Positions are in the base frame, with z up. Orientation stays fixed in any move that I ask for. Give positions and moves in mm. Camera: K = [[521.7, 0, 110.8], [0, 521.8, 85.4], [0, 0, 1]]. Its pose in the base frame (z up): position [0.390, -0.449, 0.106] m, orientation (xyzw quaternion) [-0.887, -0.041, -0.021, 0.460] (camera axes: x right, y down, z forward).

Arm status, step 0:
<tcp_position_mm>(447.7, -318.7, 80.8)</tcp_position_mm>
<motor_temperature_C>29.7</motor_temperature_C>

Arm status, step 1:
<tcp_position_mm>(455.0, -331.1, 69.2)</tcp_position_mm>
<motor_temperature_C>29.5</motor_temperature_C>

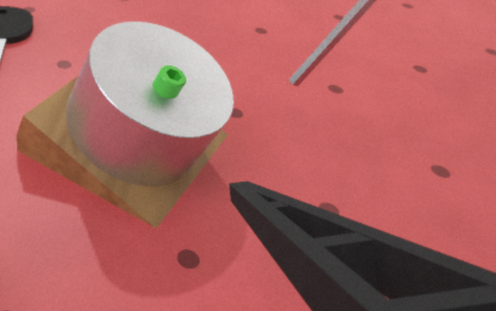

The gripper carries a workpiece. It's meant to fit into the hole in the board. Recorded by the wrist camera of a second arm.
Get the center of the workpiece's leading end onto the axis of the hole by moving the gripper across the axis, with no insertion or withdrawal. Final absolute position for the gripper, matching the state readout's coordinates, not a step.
(420.9, -341.6, 77.0)
